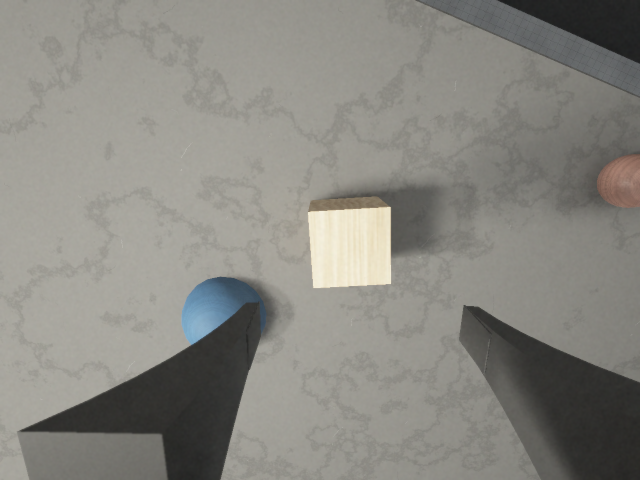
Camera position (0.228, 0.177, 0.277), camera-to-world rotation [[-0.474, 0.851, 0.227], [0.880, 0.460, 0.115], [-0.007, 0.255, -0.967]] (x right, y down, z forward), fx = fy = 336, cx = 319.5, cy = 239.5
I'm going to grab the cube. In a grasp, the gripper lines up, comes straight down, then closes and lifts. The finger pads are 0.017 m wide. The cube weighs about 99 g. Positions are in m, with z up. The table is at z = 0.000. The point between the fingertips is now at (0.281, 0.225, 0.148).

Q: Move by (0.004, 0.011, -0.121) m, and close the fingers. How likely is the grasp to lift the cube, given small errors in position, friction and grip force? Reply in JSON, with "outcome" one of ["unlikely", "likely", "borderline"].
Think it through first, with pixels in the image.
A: Open fingertips: (298, 254) and (408, 256)
Their height above the table: 0.027 m
Way in: clear.
The fingers overlap it by 0.028 m from their tips.
Width at the pads: 0.056 m
Once gripped, the pads press on it about 5° from head-on.
Weight: about 99 g
Center of mass: (347, 238), 0.014 m horizontally from the middle of where it's gripped
The pads can hold that.
Answer: {"outcome": "likely"}

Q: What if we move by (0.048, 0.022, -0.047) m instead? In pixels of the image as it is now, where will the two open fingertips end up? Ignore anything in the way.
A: (272, 361) and (414, 363)

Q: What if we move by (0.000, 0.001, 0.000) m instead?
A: (262, 320) and (462, 323)

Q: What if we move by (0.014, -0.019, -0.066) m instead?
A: (242, 272) and (380, 274)

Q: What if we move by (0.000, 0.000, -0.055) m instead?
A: (277, 273) and (423, 275)

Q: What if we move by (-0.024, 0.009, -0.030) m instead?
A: (309, 259) and (480, 262)

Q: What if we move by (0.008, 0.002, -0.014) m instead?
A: (262, 320) and (442, 323)

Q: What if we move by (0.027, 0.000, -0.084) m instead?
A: (265, 291) and (389, 293)

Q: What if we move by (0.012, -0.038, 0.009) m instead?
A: (155, 311) and (371, 315)
